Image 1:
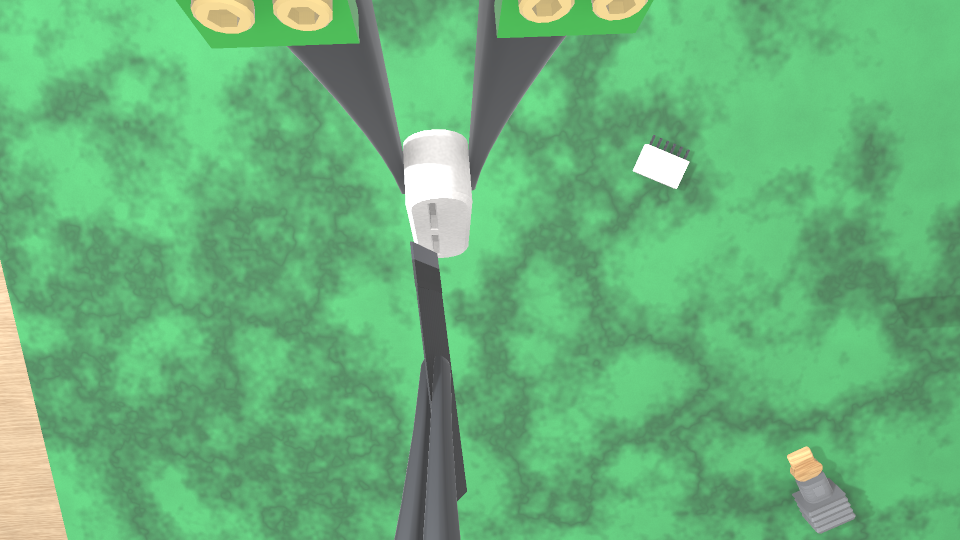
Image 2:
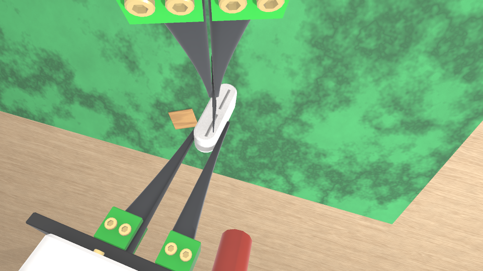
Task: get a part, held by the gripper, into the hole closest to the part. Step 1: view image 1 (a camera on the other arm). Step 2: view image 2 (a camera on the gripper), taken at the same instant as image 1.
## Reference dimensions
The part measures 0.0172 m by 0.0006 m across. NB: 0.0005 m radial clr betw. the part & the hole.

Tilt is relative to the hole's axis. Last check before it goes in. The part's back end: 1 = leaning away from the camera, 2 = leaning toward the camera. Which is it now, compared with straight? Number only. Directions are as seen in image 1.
1
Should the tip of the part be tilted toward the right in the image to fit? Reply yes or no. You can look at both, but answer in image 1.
yes
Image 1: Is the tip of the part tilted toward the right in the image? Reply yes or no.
no
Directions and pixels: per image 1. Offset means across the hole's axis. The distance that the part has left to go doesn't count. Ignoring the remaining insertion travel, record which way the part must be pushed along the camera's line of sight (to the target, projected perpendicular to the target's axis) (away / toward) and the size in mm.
Away, 1.1 mm
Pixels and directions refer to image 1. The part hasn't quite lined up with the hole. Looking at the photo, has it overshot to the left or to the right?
It has overshot to the left.
